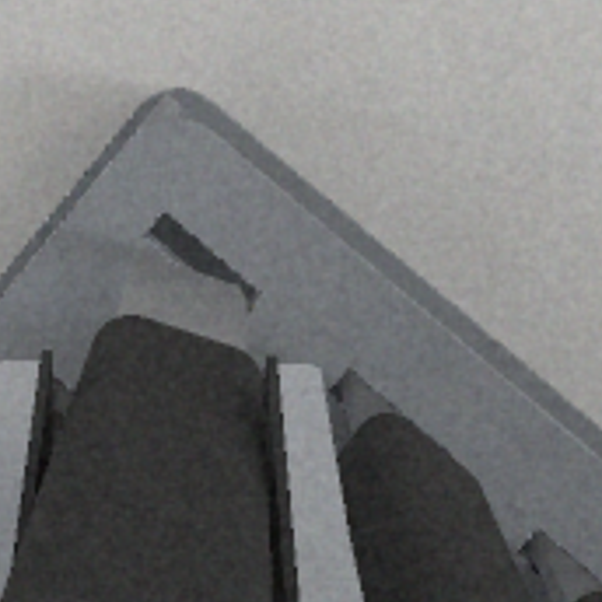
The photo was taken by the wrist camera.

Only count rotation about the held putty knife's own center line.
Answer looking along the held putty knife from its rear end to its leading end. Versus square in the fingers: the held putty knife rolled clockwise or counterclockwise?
clockwise
